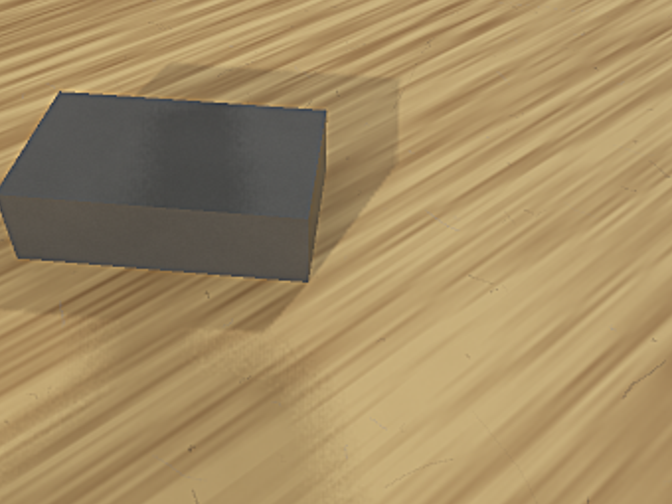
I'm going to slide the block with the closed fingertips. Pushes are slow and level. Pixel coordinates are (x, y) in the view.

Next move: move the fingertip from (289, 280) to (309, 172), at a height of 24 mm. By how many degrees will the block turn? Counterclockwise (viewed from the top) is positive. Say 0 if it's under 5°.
27
